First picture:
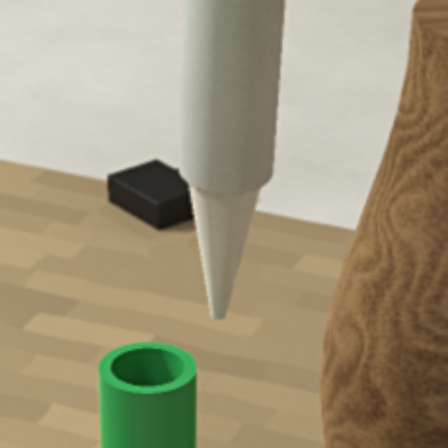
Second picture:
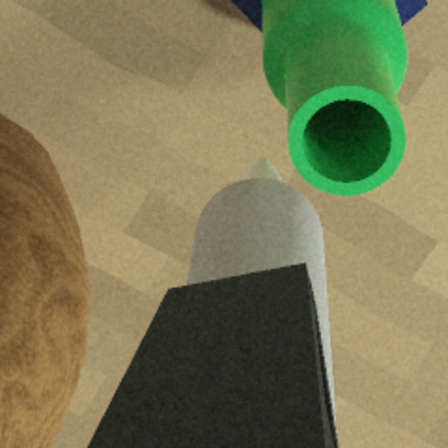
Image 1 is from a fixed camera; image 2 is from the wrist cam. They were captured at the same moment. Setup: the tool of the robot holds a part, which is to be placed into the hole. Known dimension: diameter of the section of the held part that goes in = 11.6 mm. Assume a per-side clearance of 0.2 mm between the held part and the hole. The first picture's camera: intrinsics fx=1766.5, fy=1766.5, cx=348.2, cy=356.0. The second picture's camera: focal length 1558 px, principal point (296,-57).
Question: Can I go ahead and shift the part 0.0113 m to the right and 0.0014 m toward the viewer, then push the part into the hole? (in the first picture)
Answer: No. That move goes the wrong way. Tilt the part's rear end 5° away from the viewer, pivoting on its tip. Shift the part 0.0113 m to the left and 0.0014 m toward the viewer. Then push it straight in.
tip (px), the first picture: (218,315)
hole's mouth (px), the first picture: (147,366)
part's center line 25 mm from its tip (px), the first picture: (225,181)
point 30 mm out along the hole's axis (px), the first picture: (146,199)
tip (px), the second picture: (262,166)
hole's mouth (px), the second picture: (347,141)
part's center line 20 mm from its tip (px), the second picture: (260,218)
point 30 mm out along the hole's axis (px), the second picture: (360,238)
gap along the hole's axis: 0.0088 m
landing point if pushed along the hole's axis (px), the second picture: (262,140)
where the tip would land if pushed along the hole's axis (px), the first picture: (217,362)
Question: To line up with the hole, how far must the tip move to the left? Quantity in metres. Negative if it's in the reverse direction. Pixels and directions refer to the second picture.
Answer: -0.0114
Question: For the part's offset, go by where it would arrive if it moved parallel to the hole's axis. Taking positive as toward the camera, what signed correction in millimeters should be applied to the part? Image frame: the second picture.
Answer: -0.9 mm
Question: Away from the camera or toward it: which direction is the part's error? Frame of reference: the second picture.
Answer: Toward the camera.
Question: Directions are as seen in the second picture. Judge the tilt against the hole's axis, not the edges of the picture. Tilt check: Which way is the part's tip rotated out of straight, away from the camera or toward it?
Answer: The tip is rotated 6° away from the camera.
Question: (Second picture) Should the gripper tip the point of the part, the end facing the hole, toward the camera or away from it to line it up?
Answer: Toward the camera
